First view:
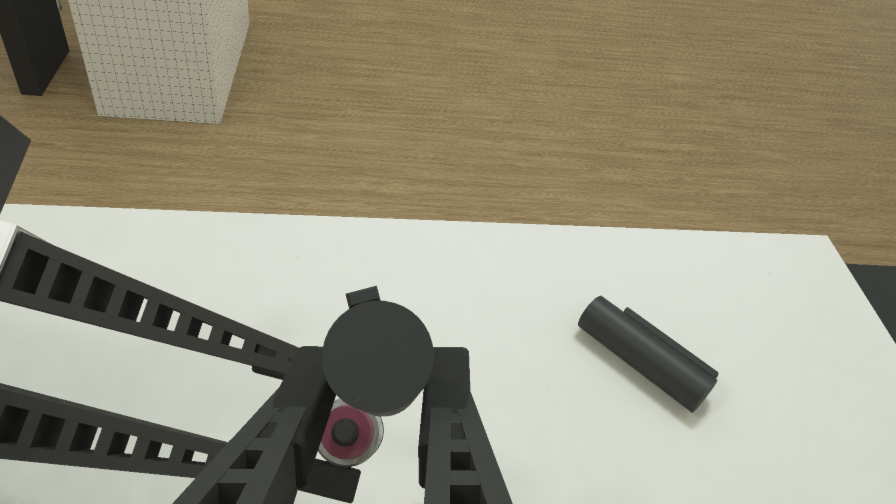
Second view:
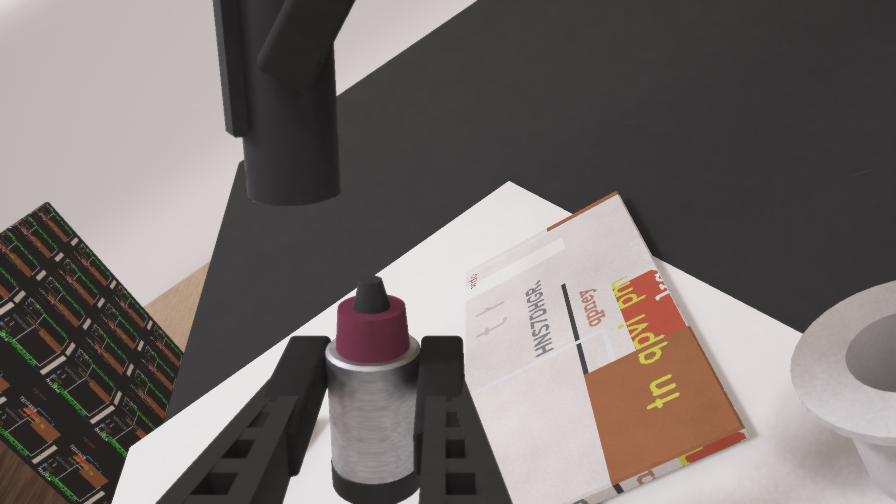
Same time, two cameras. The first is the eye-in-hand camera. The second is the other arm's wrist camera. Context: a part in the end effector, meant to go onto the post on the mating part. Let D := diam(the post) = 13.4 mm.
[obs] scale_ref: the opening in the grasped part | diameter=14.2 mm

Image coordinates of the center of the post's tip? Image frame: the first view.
(343,432)
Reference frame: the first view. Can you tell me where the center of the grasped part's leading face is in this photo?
(383,378)
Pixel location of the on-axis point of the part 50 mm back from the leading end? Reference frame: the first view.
(379,359)
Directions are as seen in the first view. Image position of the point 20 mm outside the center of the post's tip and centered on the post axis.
(337,433)
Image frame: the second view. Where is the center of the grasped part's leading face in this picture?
(295,194)
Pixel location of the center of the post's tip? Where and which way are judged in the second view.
(370,279)
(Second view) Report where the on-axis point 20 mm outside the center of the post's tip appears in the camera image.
(366,167)
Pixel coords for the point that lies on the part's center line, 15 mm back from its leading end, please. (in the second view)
(288,108)
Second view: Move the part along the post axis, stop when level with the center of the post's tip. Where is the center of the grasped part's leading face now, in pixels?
(300,267)
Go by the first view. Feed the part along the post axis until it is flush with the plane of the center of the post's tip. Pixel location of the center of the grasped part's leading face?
(384,382)
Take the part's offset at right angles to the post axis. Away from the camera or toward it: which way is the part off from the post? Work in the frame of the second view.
away
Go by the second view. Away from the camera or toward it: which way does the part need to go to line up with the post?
toward
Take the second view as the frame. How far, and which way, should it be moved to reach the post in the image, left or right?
12.3 mm right
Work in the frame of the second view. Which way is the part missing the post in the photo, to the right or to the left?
It's missing it to the left.
